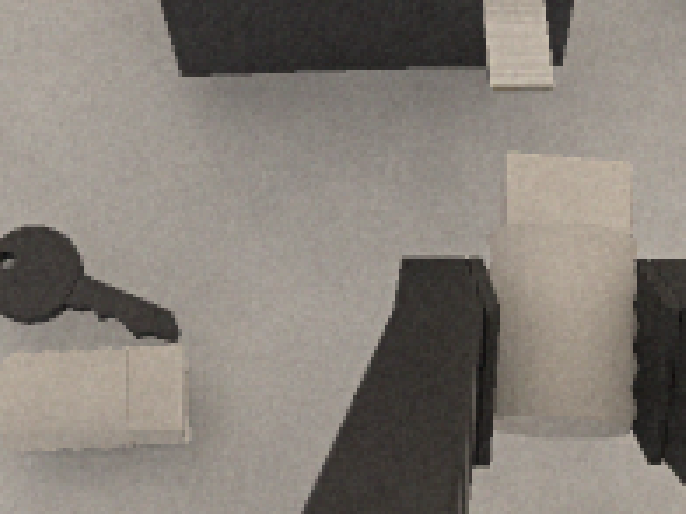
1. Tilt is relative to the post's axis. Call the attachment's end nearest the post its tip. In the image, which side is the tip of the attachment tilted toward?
Right

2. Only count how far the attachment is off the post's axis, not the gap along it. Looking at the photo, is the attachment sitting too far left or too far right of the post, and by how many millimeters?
Too far right, 4.6 mm

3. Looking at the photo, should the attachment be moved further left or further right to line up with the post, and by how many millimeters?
Further left, 4.6 mm

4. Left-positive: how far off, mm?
-4.6 mm

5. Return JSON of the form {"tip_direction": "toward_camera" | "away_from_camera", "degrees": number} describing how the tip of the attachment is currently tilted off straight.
{"tip_direction": "toward_camera", "degrees": 5}

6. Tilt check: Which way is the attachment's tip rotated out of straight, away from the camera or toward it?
The tip is rotated 5° toward the camera.
